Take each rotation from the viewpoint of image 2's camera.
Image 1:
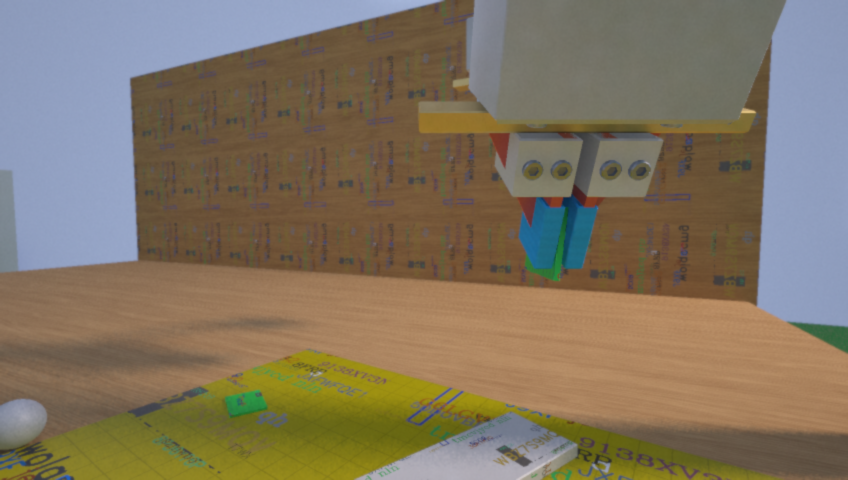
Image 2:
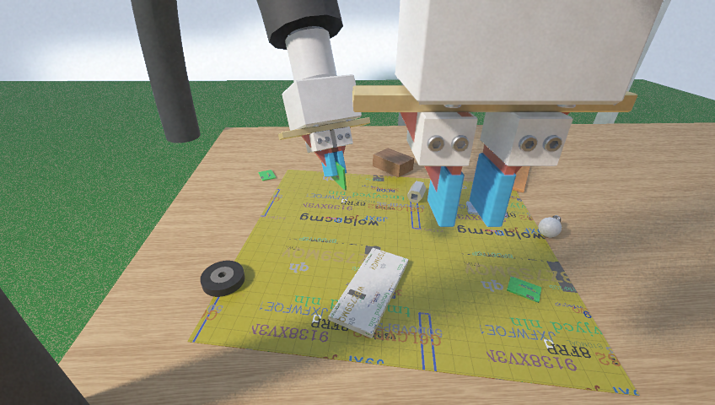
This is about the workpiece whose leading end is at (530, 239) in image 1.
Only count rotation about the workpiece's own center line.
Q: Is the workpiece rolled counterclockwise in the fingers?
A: Yes
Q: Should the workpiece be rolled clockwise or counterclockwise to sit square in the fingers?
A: Clockwise
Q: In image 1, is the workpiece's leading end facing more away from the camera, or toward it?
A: Away
